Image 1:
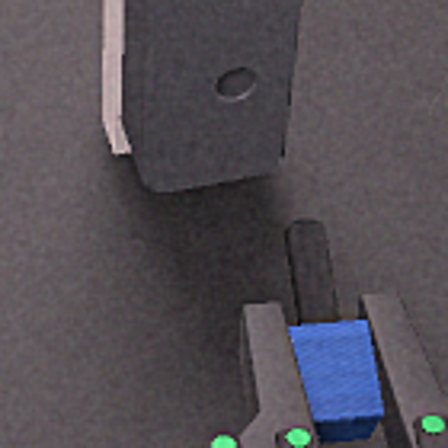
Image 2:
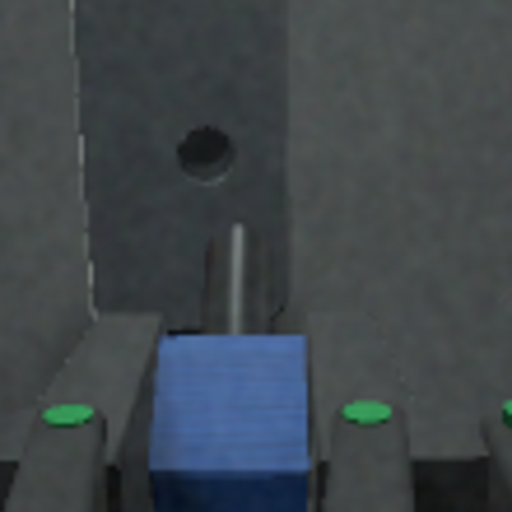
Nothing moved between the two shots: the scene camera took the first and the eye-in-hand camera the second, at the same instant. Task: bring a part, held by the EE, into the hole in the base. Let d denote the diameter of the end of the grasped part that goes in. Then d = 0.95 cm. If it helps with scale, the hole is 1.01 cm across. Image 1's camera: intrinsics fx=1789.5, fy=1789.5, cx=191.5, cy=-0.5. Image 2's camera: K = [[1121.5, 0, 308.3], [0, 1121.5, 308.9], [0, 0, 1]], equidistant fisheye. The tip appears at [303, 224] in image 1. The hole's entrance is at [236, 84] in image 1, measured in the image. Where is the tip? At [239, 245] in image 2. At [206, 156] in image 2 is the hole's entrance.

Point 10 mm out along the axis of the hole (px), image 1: [248, 112]
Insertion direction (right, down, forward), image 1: [-0.28, -0.64, 0.71]
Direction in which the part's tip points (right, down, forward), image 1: [-0.12, -0.87, 0.48]
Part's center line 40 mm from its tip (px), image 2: [232, 464]
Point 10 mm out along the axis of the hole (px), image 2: [210, 172]
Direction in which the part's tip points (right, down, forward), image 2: [-0.02, -0.69, 0.72]
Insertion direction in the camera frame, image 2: [-0.17, -0.41, 0.90]
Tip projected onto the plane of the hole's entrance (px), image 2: [210, 152]
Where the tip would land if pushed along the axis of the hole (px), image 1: [239, 81]
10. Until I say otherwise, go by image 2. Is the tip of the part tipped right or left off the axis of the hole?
Right
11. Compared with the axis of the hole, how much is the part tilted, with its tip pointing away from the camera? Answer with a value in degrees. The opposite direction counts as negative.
-17
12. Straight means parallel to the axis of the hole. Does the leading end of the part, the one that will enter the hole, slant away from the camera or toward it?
toward
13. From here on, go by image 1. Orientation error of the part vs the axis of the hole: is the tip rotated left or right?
Right
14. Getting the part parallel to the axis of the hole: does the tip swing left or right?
Left
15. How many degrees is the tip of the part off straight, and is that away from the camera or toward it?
16°, toward the camera
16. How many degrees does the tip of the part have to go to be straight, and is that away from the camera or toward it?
16°, away from the camera
